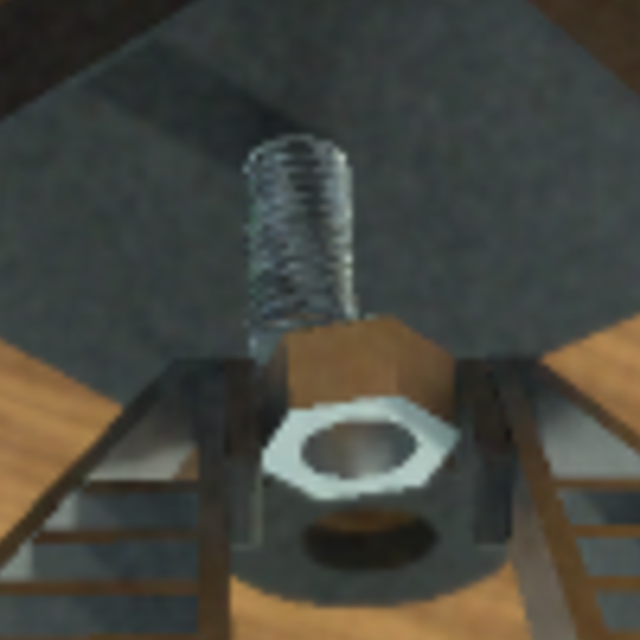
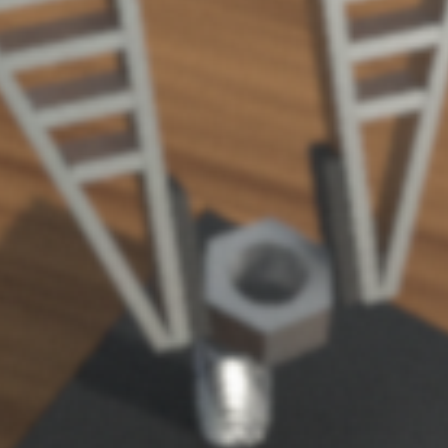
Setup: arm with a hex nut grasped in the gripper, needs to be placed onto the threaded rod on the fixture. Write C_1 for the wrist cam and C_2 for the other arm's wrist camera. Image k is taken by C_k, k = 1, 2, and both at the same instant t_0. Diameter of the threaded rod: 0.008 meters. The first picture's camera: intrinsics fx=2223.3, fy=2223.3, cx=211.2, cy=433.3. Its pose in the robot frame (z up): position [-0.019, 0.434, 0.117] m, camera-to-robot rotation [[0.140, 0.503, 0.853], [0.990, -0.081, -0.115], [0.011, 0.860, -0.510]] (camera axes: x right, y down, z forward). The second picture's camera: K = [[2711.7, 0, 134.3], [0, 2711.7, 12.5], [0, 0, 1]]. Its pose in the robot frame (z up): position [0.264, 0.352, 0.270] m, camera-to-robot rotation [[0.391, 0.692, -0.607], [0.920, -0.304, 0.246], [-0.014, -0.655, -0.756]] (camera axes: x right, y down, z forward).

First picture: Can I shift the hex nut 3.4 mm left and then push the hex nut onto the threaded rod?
No. Tilt the hex nut's back end 2° left, pivoting on its leading end. Then make that move, and slide it straight on.
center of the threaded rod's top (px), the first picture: x=303, y=350
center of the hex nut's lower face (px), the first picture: x=350, y=368
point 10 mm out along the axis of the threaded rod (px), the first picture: x=307, y=469
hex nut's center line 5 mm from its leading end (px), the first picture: x=356, y=427
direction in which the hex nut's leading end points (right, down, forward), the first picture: [-0.05, -0.86, 0.51]
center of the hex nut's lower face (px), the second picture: x=264, y=312
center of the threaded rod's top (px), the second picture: x=234, y=330
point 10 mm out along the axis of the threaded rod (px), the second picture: x=235, y=276
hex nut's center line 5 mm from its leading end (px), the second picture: x=267, y=284
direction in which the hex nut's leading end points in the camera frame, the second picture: [-0.02, 0.67, 0.74]
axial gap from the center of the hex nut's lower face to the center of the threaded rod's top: 1.8 mm
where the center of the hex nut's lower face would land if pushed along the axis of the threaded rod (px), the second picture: x=264, y=321
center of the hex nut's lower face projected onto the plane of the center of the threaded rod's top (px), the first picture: x=349, y=347
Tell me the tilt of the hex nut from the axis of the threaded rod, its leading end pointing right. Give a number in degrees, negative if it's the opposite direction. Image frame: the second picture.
-2
